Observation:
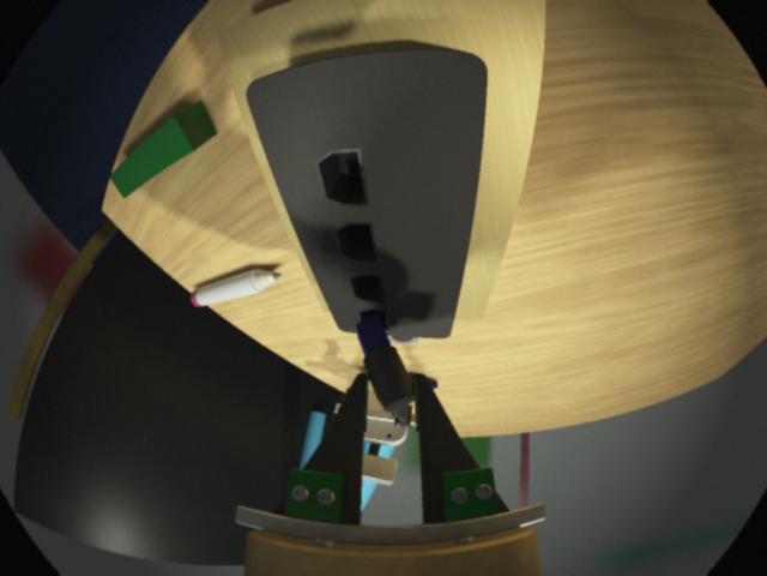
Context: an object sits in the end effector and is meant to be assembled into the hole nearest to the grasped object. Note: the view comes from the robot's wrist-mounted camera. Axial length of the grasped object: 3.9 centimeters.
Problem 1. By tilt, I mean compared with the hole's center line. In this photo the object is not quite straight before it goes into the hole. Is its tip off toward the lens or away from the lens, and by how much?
Away from the lens, 8°
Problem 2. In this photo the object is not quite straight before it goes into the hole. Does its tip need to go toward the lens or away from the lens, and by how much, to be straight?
Toward the lens, 8°
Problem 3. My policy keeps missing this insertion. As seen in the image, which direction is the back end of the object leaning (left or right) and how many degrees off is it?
Right, 28 degrees
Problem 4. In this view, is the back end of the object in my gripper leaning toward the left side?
No
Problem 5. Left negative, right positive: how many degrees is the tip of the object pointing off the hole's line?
-28°
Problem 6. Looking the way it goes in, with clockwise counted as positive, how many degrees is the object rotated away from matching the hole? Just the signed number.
+6
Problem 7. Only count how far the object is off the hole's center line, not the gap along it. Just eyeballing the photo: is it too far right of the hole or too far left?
It's too far left.
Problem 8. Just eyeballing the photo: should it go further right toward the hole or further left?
It should go further right.
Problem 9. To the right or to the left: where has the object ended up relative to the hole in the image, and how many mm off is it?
To the left, 2.9 mm
